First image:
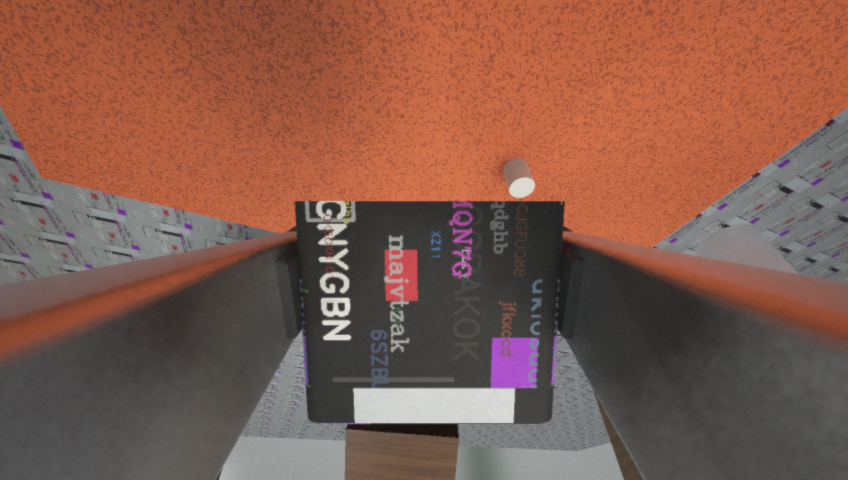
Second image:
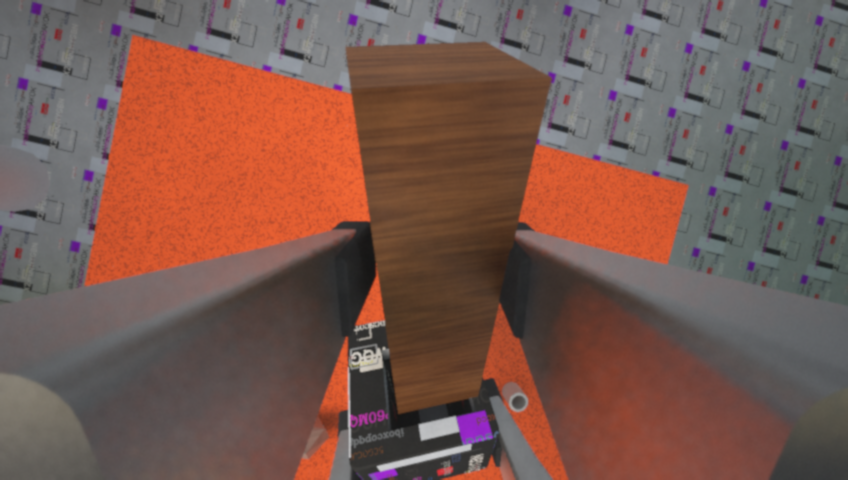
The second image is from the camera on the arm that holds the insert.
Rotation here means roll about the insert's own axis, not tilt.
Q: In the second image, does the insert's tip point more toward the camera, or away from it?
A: Away
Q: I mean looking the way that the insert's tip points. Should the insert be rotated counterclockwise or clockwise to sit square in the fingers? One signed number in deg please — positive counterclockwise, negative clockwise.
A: -13.0
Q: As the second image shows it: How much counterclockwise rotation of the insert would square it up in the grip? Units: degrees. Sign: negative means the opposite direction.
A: -13.0
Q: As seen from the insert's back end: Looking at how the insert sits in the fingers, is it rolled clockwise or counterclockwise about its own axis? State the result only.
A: Counterclockwise
